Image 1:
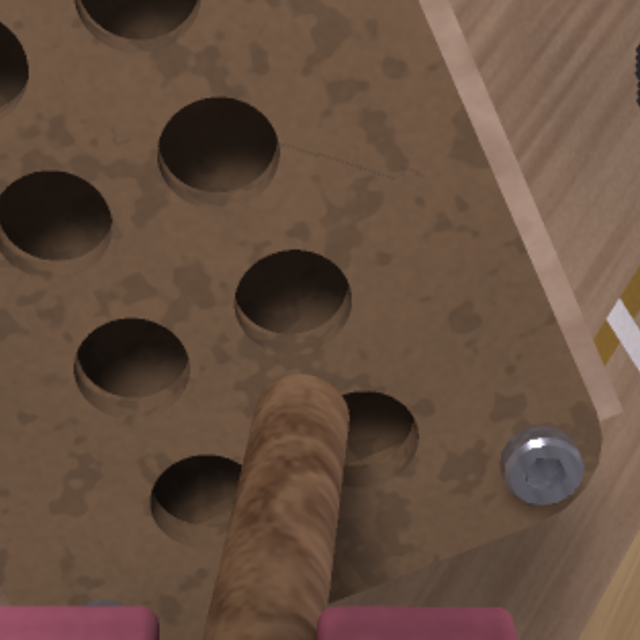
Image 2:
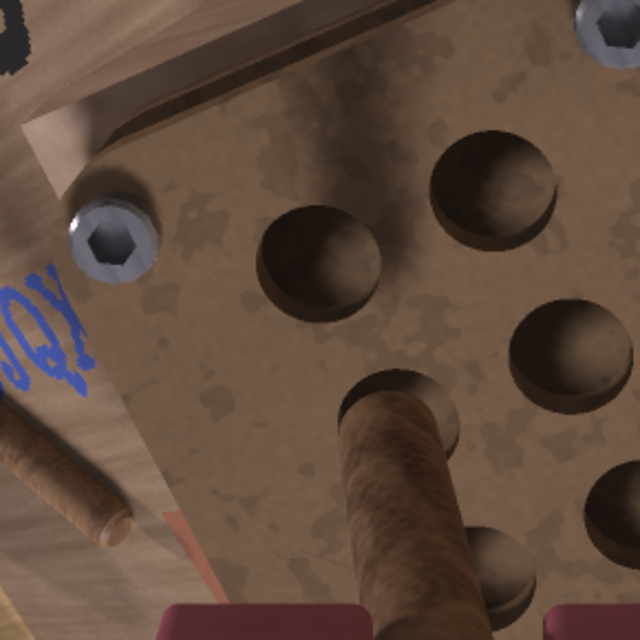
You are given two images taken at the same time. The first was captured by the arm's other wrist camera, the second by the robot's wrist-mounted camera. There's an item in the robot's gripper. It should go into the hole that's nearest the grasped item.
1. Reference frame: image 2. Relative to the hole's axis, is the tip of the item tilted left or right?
left
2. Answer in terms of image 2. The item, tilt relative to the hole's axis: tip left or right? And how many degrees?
left, 10°
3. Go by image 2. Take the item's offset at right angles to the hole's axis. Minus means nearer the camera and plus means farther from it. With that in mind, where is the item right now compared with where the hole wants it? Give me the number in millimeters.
-3.8 mm
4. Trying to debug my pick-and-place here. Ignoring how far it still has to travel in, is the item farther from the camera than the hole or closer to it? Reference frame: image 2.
Closer
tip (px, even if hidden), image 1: [303, 407]
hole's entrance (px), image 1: [293, 302]
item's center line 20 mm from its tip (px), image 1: [268, 610]
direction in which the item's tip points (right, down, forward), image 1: [0.15, -0.31, 0.94]
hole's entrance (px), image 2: [398, 426]
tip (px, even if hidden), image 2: [386, 429]
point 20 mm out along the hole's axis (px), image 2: [374, 599]
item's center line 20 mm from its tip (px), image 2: [424, 622]
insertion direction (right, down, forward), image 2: [0.04, -0.21, 0.98]
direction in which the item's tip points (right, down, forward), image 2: [-0.13, -0.21, 0.97]
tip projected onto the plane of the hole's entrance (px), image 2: [394, 374]
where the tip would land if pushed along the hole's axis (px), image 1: [295, 348]
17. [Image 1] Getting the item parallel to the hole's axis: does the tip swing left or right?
left
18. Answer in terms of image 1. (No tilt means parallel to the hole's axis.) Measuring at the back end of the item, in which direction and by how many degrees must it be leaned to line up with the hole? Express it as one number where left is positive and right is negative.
-10°
